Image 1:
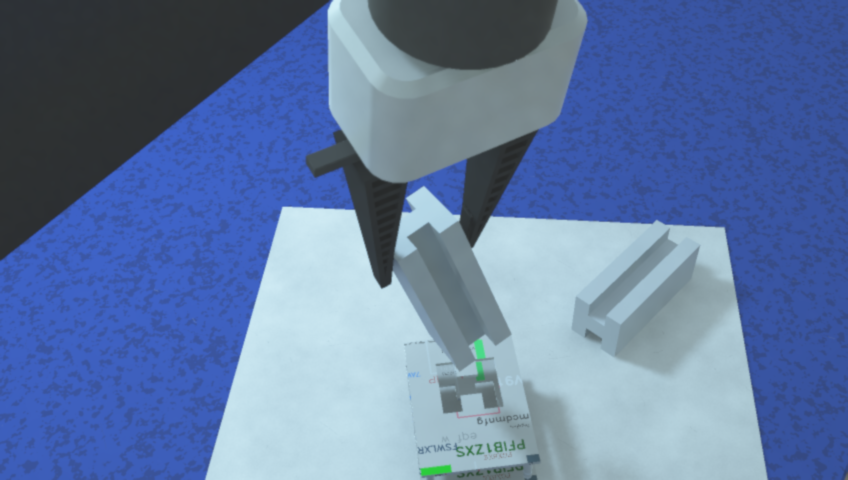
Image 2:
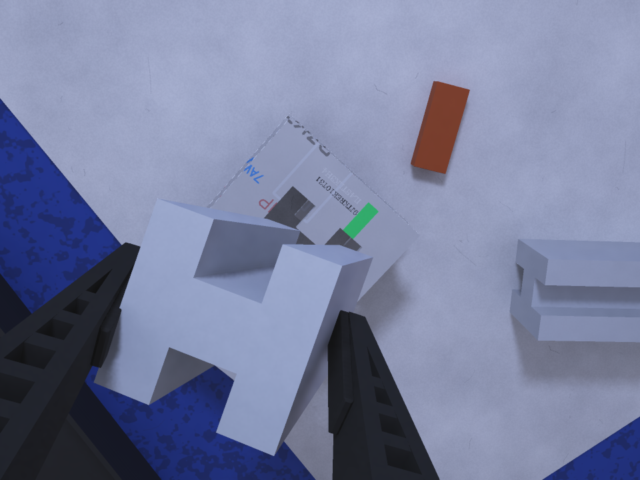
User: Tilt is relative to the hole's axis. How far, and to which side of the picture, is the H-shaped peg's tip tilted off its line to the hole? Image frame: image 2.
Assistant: 11° to the right
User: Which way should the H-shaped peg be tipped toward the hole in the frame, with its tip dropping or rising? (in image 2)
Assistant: rising
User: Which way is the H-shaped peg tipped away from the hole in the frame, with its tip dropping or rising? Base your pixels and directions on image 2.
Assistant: dropping
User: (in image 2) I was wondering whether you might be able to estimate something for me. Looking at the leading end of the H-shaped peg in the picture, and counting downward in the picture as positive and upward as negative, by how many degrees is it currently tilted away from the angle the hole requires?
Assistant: +14°
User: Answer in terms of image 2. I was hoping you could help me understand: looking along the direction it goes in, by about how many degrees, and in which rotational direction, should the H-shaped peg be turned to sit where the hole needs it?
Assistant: 23° clockwise
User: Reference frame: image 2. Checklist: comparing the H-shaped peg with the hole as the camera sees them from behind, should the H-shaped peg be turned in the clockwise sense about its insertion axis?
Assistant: Yes
